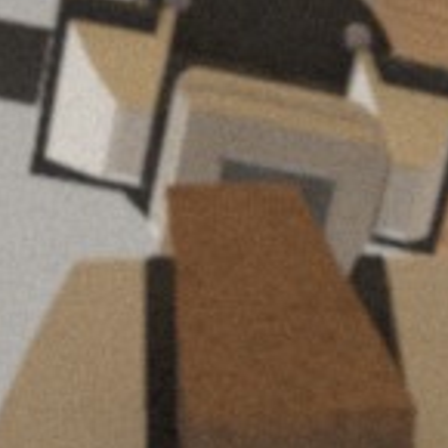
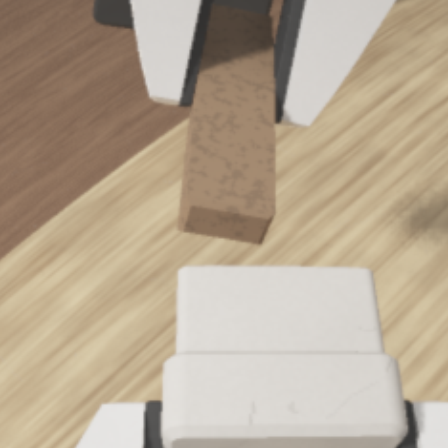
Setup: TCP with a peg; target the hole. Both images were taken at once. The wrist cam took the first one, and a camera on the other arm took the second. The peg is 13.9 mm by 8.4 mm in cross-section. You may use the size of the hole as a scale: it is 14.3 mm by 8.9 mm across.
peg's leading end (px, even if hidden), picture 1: (228, 219)
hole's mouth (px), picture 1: (273, 204)
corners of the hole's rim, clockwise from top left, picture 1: (223, 158), (337, 182), (321, 250), (208, 227)
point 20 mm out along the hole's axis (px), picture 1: (284, 252)
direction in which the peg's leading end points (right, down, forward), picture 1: [0.00, -0.29, 0.96]
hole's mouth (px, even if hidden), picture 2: (271, 306)
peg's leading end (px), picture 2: (225, 225)
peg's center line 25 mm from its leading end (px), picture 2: (230, 119)
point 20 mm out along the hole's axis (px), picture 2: (264, 200)
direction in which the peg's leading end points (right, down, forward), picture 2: [-0.05, 0.90, -0.43]
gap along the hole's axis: 15.7 mm
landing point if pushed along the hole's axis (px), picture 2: (227, 310)
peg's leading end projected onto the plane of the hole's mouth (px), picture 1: (225, 185)
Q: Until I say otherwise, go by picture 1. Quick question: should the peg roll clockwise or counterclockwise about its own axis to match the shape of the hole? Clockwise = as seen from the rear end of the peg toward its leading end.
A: clockwise
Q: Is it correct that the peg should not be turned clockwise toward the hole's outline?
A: No
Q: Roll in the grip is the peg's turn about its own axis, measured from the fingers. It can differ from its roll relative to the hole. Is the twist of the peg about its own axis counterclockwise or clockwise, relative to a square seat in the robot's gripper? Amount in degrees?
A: 0 degrees
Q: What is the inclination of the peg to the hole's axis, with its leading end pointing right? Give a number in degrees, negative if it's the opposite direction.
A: -3
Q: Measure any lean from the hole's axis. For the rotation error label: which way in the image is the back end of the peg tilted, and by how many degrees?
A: Right, 3°
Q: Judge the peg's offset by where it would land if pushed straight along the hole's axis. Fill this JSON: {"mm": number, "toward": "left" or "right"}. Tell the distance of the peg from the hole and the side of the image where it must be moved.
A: {"mm": 5.8, "toward": "right"}
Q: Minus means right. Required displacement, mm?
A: -5.8 mm
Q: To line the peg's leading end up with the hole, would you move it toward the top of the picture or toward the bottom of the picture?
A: down
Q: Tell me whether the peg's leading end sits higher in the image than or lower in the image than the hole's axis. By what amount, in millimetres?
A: 2.3 mm higher
